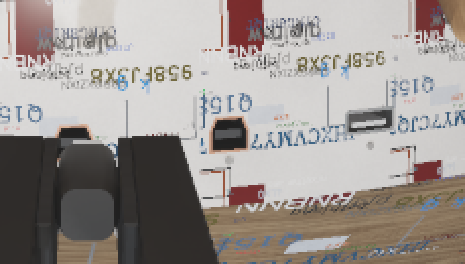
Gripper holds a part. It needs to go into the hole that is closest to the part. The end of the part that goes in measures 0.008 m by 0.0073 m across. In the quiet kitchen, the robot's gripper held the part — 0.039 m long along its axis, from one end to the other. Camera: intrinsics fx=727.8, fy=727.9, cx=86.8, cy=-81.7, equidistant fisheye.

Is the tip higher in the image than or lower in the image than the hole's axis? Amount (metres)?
higher, 0.0028 m
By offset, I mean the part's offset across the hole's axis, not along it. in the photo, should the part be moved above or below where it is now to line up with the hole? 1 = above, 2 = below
2
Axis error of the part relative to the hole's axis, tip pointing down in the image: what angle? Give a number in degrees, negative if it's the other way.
1
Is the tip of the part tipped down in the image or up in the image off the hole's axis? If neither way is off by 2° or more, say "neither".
neither
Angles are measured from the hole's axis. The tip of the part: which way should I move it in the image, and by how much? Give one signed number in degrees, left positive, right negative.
2°
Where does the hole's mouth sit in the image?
[74, 143]
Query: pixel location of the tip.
[87, 156]
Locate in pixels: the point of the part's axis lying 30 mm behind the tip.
[87, 198]
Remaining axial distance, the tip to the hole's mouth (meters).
Can't tell exactly when looking along the axis: probably 0.0170 to 0.0360 m. A side view would help.
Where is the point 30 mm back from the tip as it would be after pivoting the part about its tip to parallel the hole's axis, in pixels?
[95, 201]
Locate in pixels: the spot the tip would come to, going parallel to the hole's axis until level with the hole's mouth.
[82, 131]
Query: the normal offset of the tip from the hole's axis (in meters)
0.0035 m
